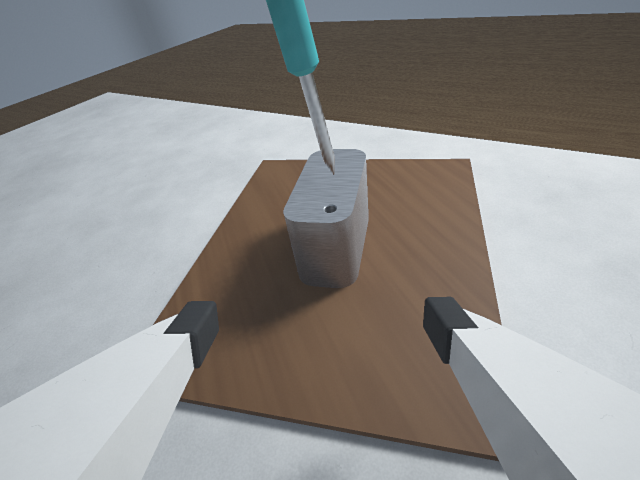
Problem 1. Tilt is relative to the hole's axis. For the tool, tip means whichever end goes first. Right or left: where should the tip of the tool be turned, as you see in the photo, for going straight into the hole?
left
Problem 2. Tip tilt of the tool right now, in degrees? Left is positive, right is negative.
-8°
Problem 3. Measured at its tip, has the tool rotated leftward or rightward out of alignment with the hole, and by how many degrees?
Rightward, 8°
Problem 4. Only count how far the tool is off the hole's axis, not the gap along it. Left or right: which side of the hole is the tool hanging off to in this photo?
right
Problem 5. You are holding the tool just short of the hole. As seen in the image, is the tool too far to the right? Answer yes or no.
Yes
